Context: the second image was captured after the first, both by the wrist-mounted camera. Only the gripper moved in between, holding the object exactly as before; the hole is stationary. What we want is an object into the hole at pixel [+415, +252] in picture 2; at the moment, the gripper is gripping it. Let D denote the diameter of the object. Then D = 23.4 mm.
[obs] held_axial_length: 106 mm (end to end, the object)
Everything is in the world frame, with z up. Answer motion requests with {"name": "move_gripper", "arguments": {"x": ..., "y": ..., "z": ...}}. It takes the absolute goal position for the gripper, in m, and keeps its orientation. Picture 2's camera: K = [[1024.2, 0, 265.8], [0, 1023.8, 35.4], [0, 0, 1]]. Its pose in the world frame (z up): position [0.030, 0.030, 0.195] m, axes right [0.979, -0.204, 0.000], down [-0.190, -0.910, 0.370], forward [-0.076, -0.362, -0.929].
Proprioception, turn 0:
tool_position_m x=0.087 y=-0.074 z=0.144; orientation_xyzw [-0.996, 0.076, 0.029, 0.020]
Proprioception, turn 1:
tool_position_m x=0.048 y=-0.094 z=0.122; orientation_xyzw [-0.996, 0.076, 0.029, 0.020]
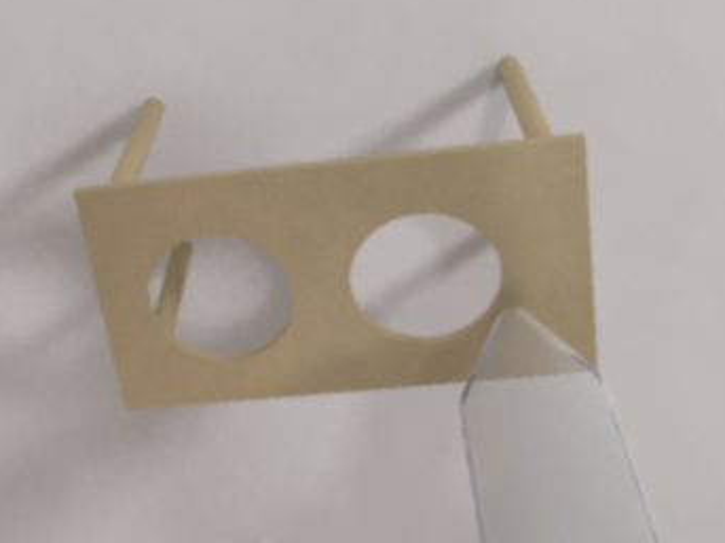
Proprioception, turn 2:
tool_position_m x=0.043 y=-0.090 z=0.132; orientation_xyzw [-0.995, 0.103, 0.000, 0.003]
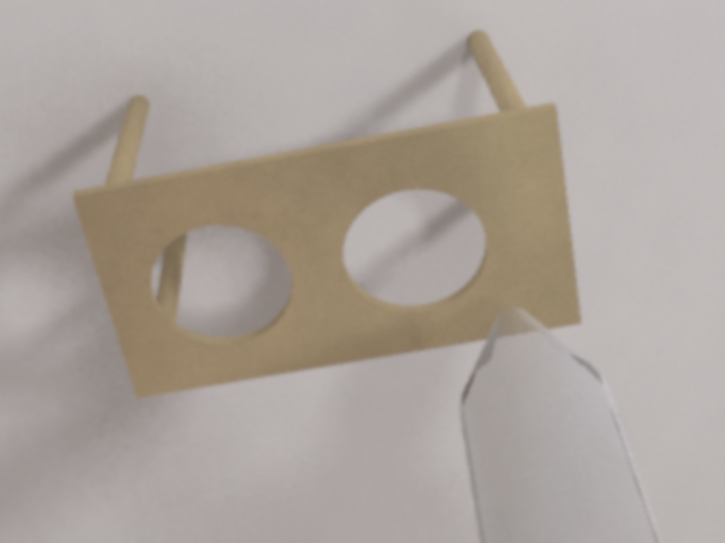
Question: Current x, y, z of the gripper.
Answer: x=0.043 y=-0.090 z=0.132

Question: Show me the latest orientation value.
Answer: [-0.995, 0.103, 0.000, 0.003]

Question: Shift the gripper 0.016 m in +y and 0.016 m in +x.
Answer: {"name": "move_gripper", "arguments": {"x": 0.059, "y": -0.074, "z": 0.132}}

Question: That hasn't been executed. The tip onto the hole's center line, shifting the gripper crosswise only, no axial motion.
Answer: {"name": "move_gripper", "arguments": {"x": 0.029, "y": -0.082, "z": 0.132}}

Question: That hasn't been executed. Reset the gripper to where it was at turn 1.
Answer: {"name": "move_gripper", "arguments": {"x": 0.048, "y": -0.094, "z": 0.122}}
